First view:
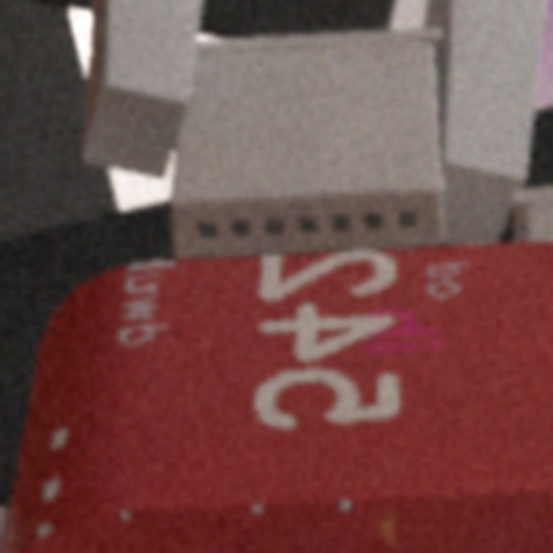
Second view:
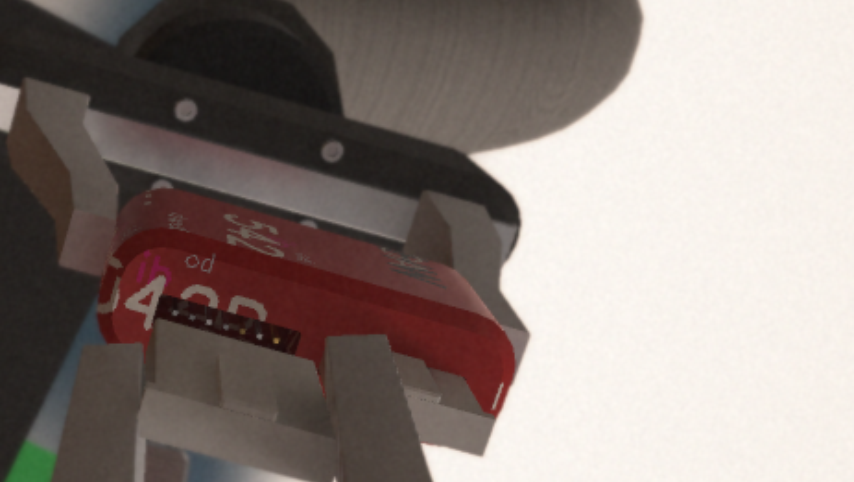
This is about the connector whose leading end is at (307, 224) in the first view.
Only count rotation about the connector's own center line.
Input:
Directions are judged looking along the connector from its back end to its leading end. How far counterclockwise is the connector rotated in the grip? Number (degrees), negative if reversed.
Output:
-19
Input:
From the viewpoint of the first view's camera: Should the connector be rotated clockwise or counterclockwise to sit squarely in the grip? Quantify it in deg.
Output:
19° clockwise
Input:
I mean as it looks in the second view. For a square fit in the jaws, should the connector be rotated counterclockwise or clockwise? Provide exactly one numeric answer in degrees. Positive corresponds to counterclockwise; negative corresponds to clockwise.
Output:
19
